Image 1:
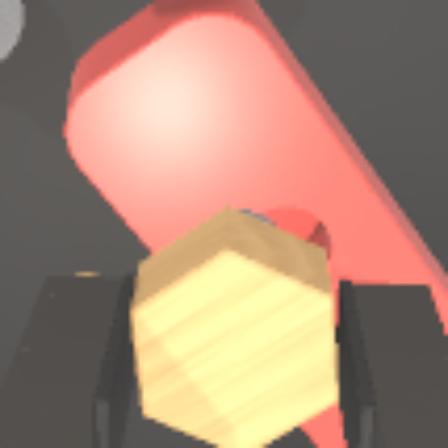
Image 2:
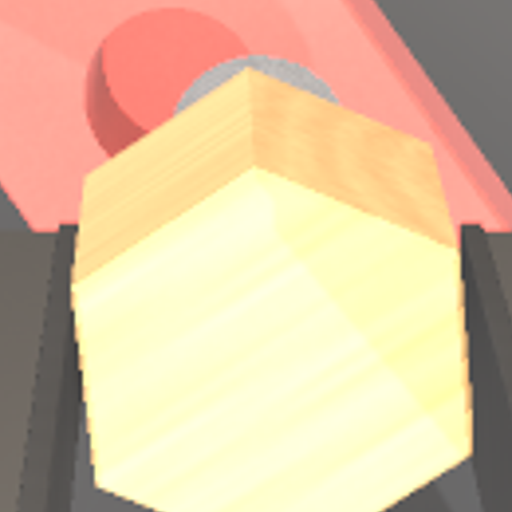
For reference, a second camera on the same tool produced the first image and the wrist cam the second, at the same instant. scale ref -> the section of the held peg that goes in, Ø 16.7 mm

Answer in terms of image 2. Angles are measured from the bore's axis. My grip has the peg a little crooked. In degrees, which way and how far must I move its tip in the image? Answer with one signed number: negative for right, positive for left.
-7°
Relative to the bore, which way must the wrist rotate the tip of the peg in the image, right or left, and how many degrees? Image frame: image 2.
Right, 7 degrees
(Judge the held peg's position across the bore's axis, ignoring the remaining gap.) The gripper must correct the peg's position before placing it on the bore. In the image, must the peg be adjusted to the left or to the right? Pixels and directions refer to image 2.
To the left
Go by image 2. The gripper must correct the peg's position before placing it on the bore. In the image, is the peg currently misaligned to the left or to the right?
To the right
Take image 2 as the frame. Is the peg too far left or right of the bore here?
right
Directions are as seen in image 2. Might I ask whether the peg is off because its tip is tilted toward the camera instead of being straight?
Yes
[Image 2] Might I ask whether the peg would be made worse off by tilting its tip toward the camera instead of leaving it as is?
Yes
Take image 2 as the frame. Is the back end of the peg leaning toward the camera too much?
No
